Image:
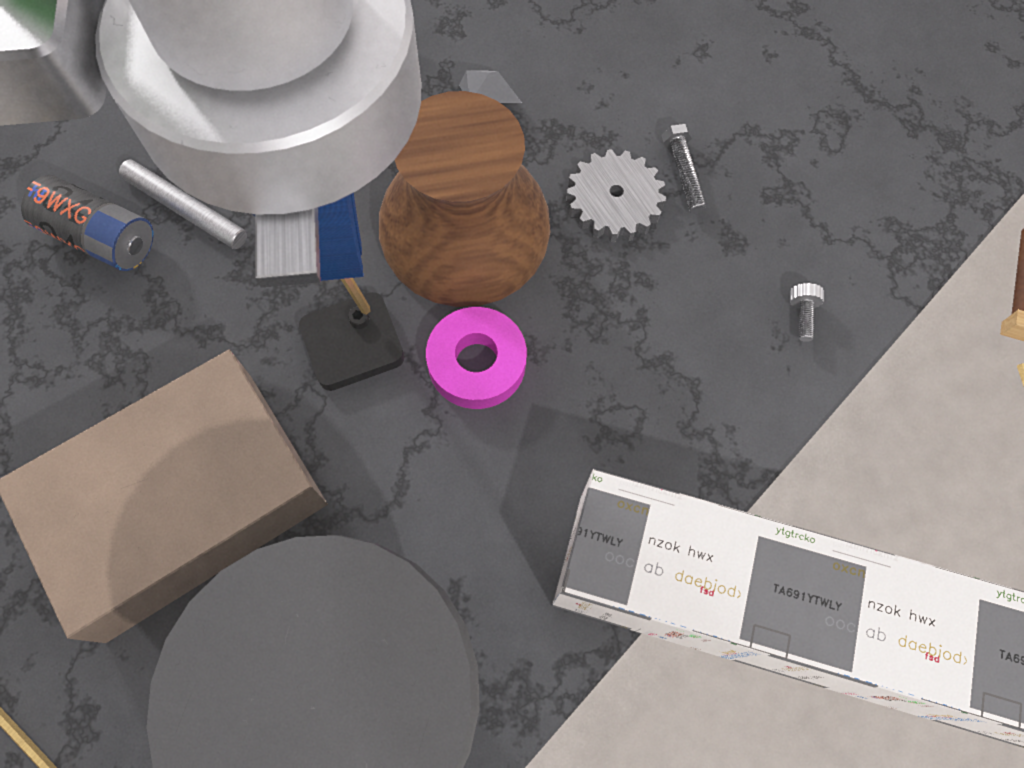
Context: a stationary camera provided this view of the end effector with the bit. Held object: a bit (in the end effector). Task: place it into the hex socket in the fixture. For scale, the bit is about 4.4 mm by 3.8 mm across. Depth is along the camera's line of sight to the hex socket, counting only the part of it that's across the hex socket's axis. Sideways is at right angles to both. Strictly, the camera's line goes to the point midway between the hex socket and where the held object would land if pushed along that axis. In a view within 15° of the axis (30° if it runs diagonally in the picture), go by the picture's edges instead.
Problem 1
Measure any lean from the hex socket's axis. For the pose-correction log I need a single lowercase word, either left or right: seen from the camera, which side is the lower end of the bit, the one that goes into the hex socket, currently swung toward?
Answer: right
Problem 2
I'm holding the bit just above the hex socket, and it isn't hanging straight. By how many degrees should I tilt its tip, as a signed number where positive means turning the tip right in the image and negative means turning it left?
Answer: -5°
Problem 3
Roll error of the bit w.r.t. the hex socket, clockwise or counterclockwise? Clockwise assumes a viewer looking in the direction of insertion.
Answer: Clockwise
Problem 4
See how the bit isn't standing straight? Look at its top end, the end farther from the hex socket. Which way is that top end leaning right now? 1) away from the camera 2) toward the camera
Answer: 2
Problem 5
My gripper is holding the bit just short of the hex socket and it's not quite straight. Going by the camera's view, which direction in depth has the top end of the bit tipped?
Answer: Toward the camera
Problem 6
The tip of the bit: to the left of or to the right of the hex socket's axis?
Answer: Right
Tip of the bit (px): (366, 310)
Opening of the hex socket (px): (357, 314)
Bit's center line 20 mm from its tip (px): (355, 293)
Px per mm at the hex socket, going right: 2.3
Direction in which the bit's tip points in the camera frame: [0.04, 0.25, 0.97]
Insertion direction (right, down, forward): [-0.02, 0.35, 0.94]
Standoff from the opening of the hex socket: 3 mm
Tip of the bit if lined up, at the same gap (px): (356, 312)
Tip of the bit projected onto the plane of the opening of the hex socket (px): (367, 312)
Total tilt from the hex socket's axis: 6°
